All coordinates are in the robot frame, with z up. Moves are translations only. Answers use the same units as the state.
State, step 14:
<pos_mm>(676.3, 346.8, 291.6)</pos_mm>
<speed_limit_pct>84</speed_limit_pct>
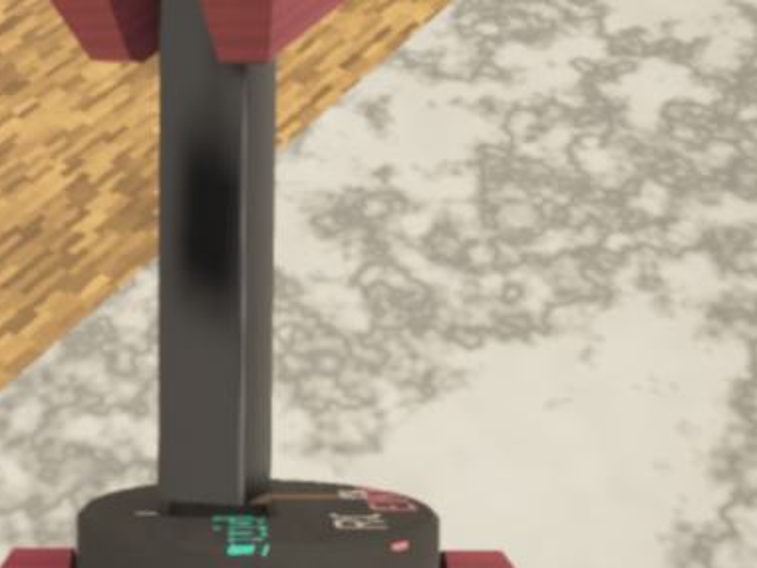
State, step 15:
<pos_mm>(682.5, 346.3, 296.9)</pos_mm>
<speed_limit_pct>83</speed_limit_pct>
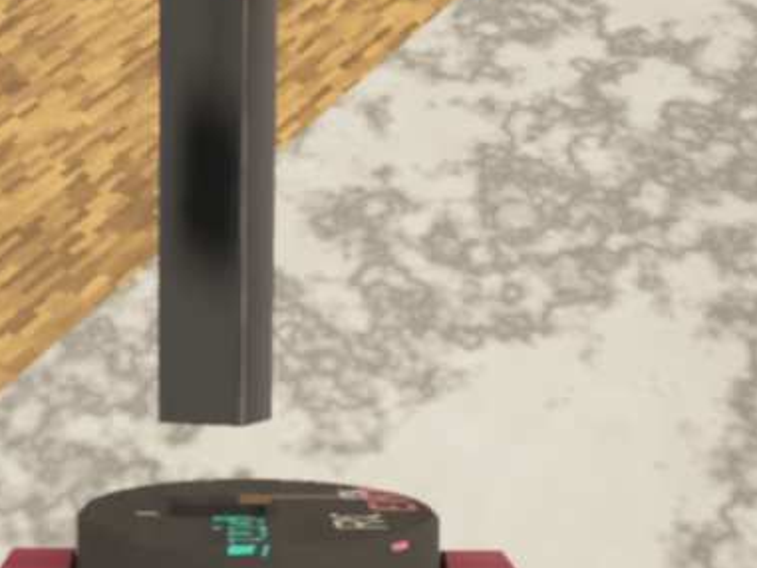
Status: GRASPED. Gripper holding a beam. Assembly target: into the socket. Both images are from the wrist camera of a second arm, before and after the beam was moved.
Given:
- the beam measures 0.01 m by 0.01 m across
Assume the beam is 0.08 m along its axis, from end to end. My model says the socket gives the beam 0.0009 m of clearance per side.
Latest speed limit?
83%

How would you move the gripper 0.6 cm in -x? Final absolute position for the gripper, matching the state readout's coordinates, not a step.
(676.5, 346.3, 296.9)
